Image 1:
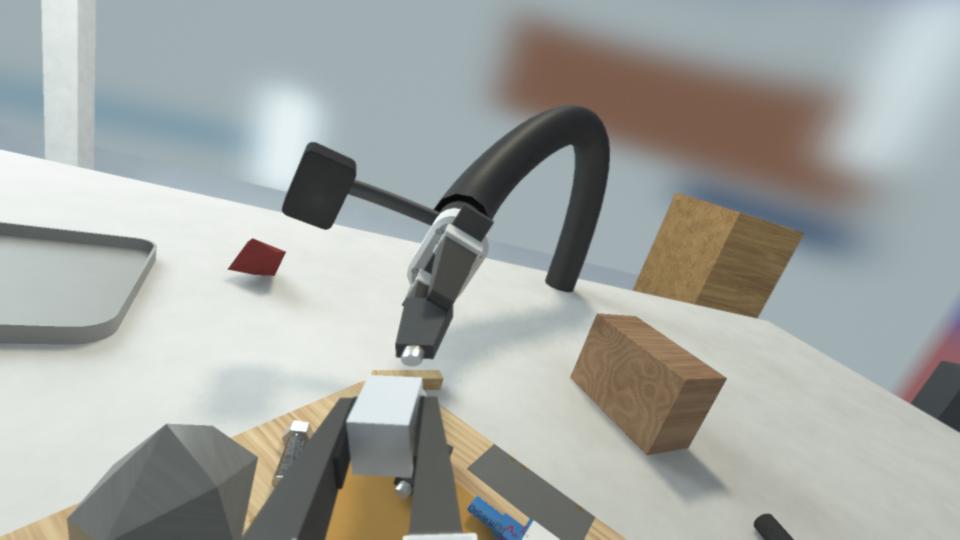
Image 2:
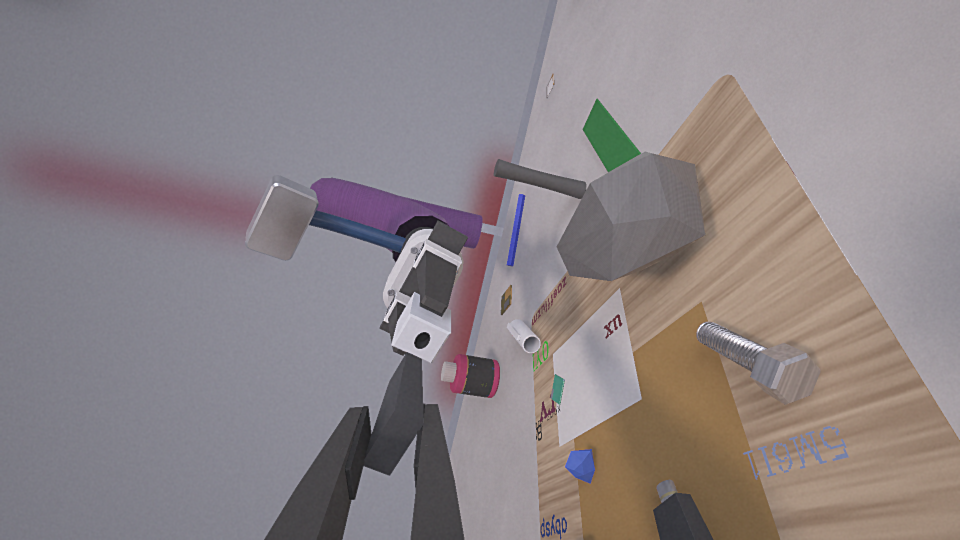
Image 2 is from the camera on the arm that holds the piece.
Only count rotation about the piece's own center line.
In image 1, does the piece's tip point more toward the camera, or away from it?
toward
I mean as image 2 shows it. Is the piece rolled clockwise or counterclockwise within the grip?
clockwise
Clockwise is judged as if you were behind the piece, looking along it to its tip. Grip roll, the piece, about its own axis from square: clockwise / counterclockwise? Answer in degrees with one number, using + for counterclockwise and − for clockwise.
-31
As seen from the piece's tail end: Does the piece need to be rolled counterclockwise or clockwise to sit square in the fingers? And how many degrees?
counterclockwise, 31°
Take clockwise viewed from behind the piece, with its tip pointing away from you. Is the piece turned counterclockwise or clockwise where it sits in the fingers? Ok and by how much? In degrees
clockwise, 31°
